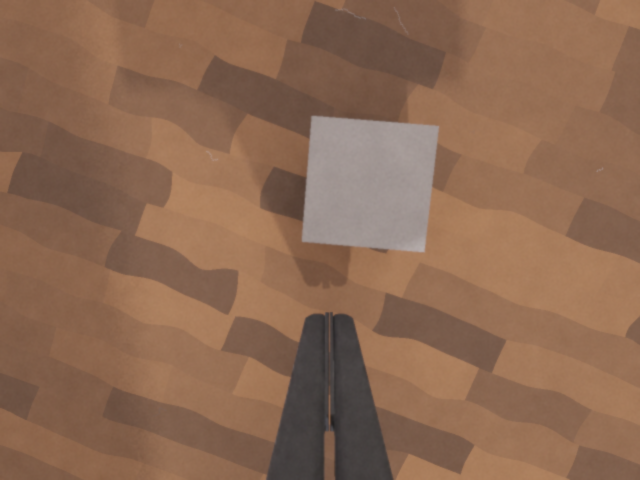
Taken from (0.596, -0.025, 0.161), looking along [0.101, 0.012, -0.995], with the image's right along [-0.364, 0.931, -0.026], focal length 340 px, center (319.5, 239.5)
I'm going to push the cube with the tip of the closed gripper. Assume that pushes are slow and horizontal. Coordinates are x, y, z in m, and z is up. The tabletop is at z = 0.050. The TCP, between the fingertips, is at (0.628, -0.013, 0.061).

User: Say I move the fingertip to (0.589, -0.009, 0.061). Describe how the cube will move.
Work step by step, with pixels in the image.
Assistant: The push goes from (329, 321) to (388, 204).
In the image, it goes mostly up.
The center of mass is at (362, 188).
The push's line passes right of the center of mass.
Pushing up, right of the center of mass, turns it counterclockwise.
Answer: It slides, and turns counterclockwise by about 25° (seen from above).
